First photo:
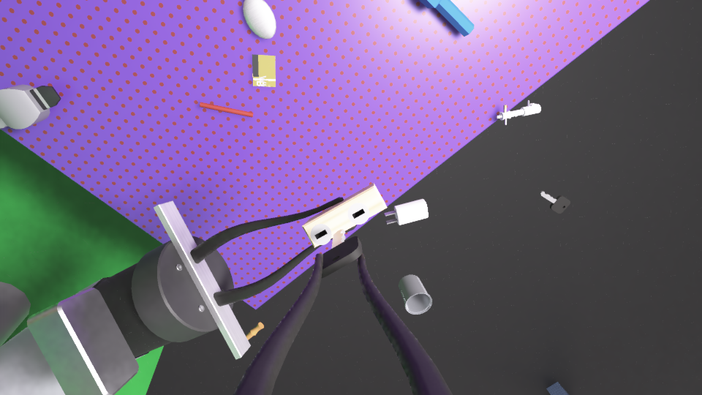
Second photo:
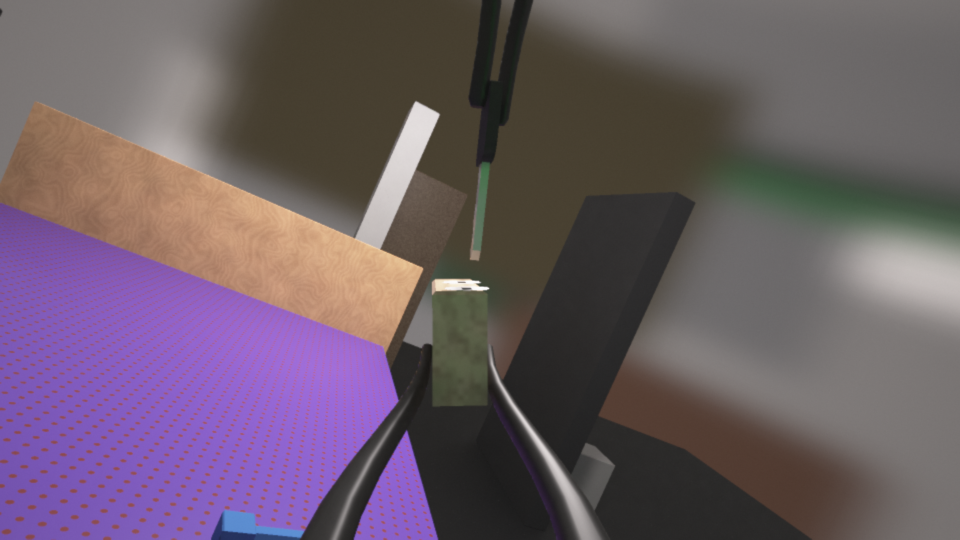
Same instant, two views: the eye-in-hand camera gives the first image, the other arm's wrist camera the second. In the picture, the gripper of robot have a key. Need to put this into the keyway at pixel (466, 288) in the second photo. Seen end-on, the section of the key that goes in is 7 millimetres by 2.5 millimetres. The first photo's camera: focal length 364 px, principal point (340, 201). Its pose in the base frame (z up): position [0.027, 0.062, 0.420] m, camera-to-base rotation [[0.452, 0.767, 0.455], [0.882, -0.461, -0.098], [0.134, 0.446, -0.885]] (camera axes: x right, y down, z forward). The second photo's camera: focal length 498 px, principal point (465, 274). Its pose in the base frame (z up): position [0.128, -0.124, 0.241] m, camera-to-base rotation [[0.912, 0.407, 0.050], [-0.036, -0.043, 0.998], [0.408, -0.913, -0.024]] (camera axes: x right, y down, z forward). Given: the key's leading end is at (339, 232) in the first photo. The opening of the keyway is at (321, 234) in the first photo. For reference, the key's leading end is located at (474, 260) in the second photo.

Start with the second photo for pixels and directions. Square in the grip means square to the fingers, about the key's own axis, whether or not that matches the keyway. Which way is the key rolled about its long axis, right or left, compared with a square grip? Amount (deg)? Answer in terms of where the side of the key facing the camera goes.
30° right
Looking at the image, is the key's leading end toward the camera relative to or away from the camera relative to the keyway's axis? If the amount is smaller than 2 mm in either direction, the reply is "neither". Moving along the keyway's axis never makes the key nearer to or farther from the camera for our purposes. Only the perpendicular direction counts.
away
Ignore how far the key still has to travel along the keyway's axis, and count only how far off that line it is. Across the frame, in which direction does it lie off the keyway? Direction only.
right
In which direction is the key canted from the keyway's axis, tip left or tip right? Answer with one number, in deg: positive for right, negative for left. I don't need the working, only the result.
-6
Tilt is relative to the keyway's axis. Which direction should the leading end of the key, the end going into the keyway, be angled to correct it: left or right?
right
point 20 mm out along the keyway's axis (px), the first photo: (316, 241)
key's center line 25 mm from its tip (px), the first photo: (338, 245)
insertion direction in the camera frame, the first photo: [0.07, -0.10, 0.99]
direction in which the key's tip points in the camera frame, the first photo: [0.02, -0.19, 0.98]
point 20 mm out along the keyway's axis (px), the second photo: (466, 219)
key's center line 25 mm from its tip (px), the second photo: (482, 180)
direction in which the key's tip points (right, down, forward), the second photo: [-0.10, 0.99, 0.04]
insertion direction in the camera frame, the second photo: [0.00, 1.00, 0.06]
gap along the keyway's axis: 8.0 mm
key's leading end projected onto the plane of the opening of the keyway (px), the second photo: (474, 285)
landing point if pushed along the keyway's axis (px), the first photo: (340, 229)
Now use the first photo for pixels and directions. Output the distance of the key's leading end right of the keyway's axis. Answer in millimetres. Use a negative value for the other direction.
+11.9
